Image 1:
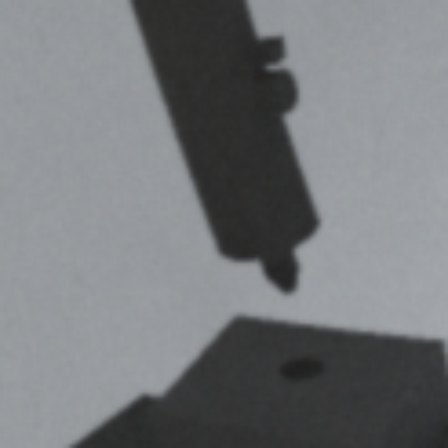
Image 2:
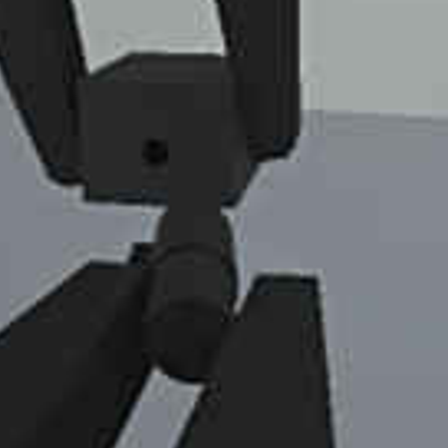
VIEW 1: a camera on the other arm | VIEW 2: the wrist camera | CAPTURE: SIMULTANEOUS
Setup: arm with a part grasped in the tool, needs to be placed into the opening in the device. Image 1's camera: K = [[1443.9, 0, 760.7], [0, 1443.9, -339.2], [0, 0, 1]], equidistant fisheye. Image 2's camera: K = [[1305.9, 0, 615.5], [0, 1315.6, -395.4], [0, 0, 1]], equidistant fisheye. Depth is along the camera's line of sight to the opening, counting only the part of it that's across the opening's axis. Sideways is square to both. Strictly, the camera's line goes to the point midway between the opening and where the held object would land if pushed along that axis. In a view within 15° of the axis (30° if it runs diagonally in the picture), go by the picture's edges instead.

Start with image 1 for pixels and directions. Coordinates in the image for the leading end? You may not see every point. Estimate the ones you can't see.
(289, 290)
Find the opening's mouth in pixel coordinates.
(301, 369)
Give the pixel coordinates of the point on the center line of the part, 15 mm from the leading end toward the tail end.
(240, 156)
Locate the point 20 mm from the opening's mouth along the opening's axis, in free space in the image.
(264, 175)
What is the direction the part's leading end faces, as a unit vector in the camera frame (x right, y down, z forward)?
[0.21, 0.97, 0.12]
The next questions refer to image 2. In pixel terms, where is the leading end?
(194, 226)
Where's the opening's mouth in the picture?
(156, 152)
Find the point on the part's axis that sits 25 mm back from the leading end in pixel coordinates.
(193, 266)
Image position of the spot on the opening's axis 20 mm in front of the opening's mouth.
(126, 181)
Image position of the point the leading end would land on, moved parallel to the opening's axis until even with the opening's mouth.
(197, 223)
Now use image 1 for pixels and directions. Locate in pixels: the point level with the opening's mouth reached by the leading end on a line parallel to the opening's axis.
(293, 309)
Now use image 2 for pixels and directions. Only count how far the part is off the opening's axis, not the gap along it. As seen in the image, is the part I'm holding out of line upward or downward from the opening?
downward
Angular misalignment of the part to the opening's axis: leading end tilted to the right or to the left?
left
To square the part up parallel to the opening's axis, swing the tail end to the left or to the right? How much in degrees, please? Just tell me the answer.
9° left
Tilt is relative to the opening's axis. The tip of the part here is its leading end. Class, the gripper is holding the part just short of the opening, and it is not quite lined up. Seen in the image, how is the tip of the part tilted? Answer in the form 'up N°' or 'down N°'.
down 3°
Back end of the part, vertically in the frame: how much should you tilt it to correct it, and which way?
3°, down
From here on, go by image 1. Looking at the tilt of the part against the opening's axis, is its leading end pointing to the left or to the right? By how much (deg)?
9° right
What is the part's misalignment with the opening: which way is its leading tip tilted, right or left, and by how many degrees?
Right, 9 degrees
